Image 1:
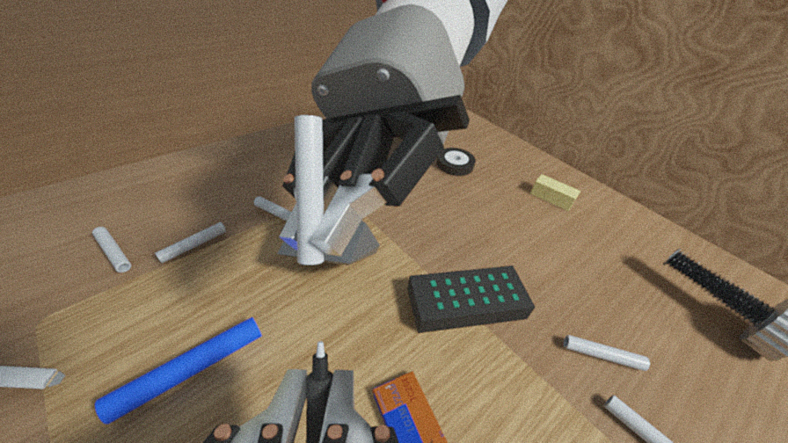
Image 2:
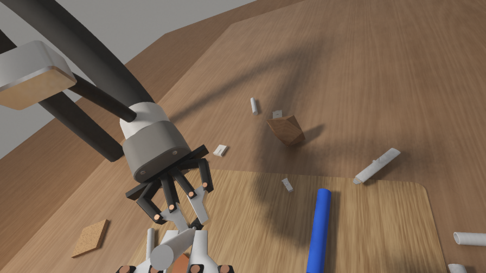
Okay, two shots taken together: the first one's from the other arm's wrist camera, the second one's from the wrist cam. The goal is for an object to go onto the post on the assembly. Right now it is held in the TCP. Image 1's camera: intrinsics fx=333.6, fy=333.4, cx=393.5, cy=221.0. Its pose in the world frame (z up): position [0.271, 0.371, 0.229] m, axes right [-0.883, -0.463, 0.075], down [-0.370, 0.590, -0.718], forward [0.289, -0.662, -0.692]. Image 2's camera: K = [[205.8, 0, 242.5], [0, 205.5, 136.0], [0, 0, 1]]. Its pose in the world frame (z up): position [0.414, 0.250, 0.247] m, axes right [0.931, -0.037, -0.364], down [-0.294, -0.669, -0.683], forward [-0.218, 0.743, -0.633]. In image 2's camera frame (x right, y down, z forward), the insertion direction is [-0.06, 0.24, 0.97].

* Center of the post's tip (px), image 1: (320, 342)
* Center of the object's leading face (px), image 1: (310, 261)
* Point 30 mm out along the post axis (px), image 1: (320, 267)
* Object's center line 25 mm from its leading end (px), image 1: (309, 197)
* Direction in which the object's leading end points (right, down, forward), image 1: [-0.01, 0.99, 0.12]
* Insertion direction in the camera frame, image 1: [-0.02, 1.00, 0.05]
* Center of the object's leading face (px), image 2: (190, 236)
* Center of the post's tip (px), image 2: (193, 230)
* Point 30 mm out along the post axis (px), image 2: (185, 238)
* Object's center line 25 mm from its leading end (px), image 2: (180, 243)
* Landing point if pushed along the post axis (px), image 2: (197, 227)
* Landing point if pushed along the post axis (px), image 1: (310, 342)
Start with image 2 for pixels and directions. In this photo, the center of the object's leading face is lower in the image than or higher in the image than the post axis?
Higher
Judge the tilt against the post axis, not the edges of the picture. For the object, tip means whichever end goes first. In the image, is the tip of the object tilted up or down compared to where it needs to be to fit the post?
down
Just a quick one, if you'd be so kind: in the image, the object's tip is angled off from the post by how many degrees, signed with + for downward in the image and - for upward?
+3°
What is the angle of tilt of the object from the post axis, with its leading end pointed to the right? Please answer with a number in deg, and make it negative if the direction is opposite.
2
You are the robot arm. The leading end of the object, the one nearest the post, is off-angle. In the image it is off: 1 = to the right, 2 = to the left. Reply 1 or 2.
1
